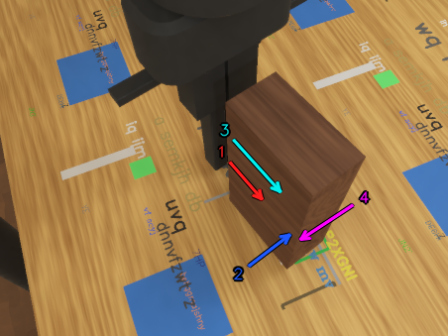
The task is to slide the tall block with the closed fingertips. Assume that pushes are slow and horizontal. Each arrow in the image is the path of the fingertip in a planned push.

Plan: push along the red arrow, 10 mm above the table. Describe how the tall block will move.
It slides along with almost no turn.
